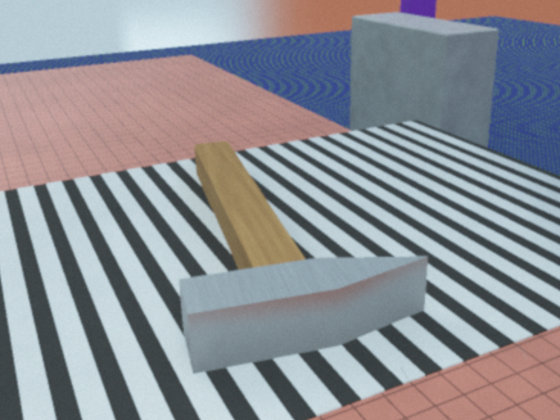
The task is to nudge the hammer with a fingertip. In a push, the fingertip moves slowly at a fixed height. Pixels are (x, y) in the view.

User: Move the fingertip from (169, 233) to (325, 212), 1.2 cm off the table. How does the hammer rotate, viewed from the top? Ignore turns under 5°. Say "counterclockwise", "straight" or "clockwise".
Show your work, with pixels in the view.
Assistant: In the view, it goes mostly right.
The center of mass is at (280, 293). Projected to the push's height, it's at (281, 298).
The push's line passes above the center of mass.
Pushing right, above the center of mass, turns it clockwise.
Answer: clockwise
